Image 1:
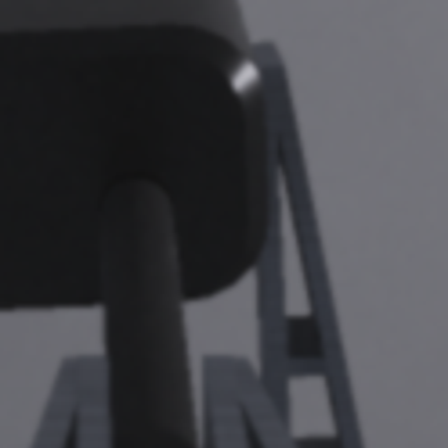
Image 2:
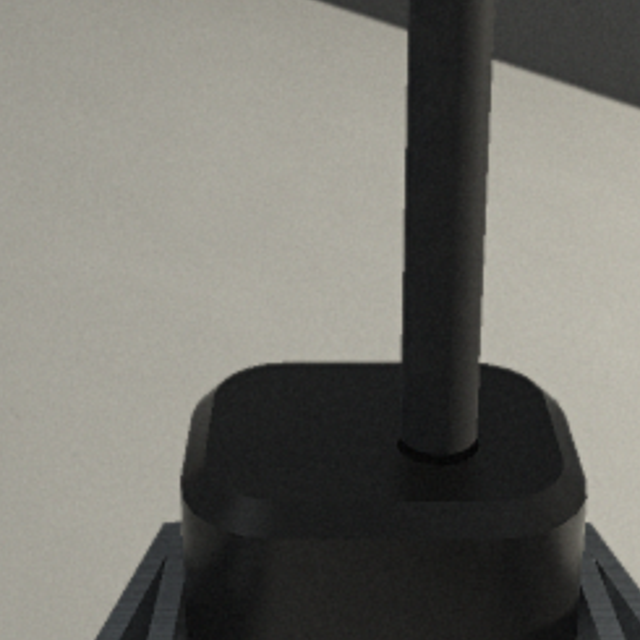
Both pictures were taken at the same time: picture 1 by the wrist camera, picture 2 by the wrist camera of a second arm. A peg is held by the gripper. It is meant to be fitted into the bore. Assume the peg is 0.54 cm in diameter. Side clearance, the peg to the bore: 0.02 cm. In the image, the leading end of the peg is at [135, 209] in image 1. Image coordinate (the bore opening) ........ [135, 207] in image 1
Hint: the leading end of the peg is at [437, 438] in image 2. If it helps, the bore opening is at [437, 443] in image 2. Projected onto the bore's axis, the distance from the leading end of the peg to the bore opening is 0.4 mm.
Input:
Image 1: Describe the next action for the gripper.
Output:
It's lined up and straight, so guide it straight in.
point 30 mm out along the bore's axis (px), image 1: [150, 405]
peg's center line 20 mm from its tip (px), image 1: [144, 332]
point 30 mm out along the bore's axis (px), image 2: [450, 27]
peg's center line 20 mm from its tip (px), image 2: [446, 171]
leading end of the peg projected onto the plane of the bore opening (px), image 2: [437, 443]
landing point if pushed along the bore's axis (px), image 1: [135, 207]
